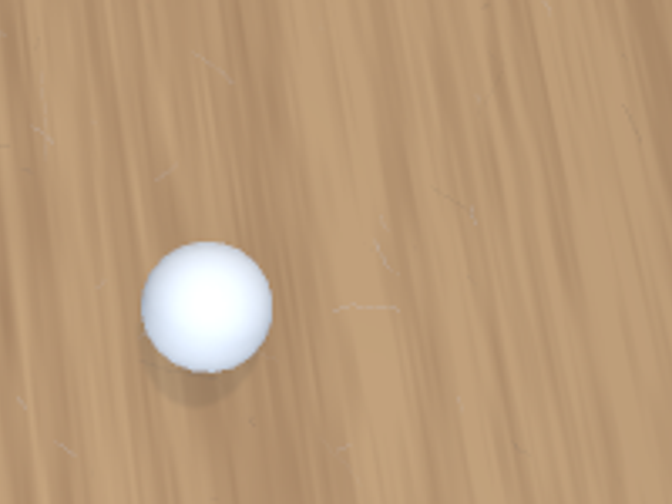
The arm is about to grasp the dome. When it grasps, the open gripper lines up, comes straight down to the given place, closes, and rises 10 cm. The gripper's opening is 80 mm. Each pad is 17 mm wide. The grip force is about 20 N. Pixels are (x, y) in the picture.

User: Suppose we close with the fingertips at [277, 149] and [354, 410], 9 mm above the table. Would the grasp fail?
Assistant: Yes.
